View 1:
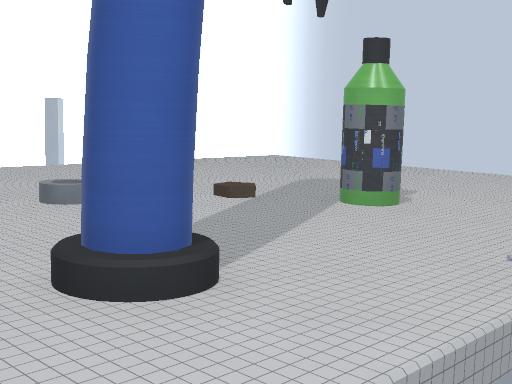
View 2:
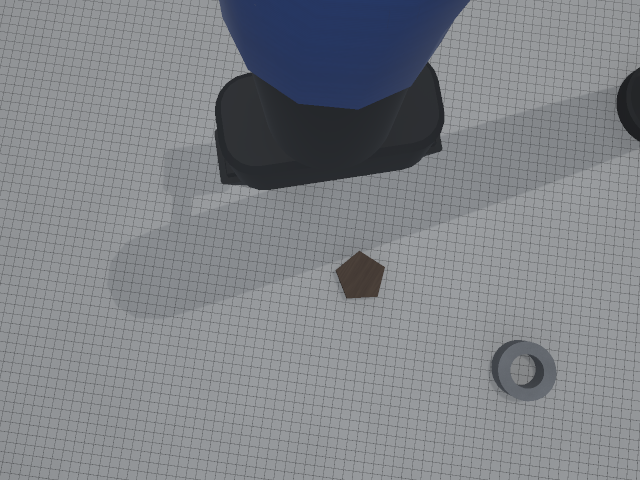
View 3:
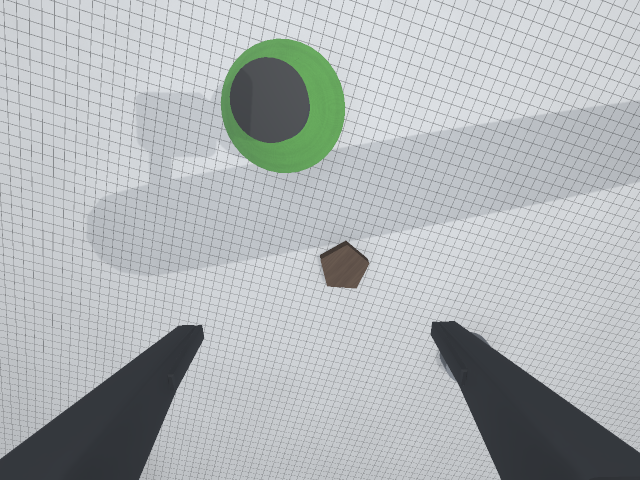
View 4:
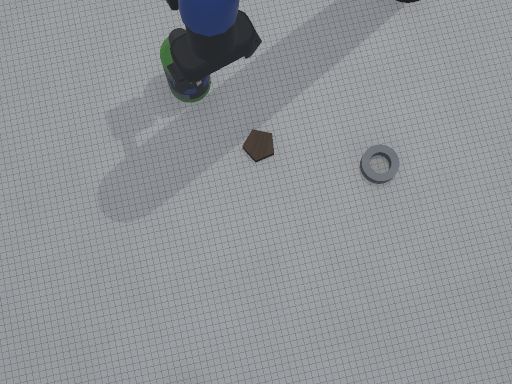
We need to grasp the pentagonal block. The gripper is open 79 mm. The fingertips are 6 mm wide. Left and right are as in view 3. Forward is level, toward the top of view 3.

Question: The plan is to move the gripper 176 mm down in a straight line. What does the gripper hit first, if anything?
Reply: The bottle
